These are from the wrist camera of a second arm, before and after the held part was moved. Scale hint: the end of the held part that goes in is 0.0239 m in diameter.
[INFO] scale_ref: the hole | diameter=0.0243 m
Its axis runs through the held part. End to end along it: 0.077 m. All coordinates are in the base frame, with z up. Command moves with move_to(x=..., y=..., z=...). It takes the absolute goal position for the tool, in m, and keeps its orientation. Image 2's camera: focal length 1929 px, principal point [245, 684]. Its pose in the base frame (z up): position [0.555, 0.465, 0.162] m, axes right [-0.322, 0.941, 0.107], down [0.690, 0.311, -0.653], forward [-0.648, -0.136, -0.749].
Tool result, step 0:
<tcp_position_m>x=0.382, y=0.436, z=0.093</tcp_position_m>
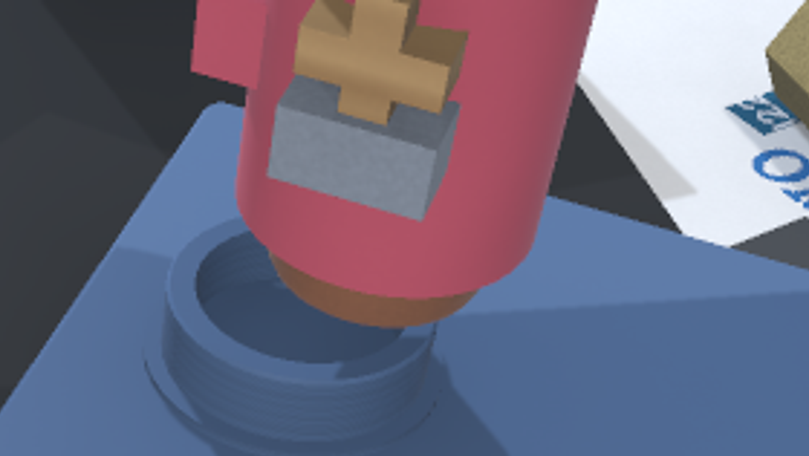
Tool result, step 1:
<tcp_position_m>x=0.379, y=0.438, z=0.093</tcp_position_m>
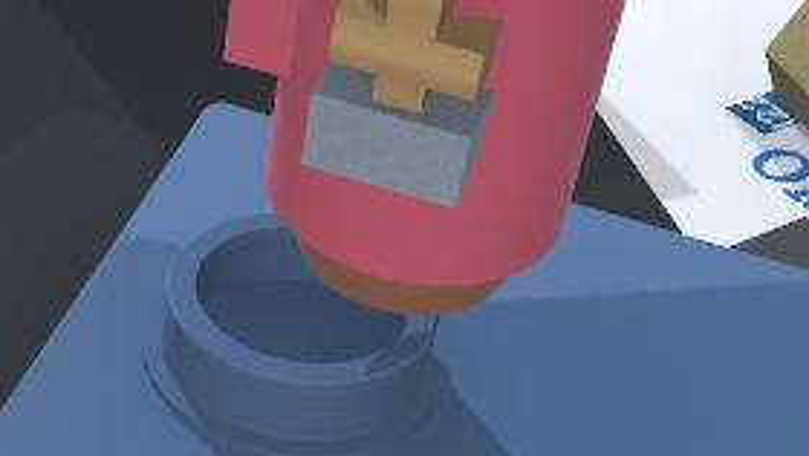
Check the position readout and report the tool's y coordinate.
0.438 m
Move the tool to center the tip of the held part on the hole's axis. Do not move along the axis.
move_to(x=0.382, y=0.428, z=0.093)
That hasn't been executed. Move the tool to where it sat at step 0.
move_to(x=0.382, y=0.436, z=0.093)
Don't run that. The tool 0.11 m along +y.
move_to(x=0.379, y=0.548, z=0.093)
